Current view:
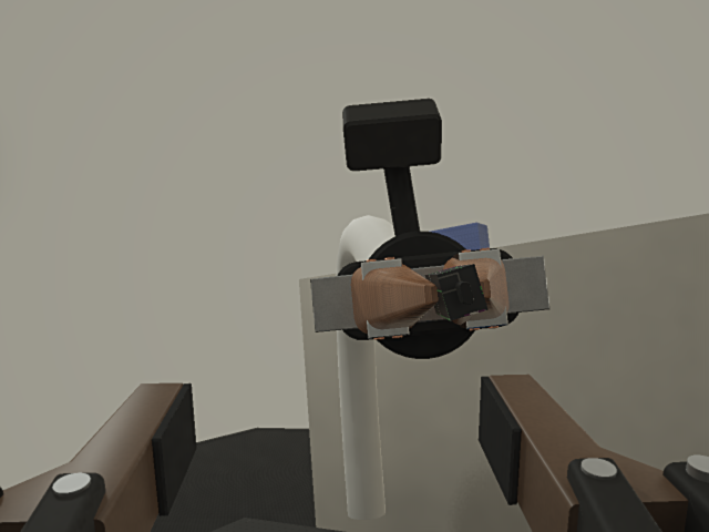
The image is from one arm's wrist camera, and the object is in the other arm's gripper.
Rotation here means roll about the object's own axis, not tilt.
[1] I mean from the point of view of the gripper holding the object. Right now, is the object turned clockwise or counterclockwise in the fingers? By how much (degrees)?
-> 11 deg clockwise
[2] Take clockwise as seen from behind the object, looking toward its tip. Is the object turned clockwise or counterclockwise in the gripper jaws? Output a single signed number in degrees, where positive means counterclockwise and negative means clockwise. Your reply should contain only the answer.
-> -11
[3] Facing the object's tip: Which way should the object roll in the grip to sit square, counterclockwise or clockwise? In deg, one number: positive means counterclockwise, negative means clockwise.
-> -11
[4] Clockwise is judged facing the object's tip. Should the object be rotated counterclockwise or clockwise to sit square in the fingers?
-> clockwise
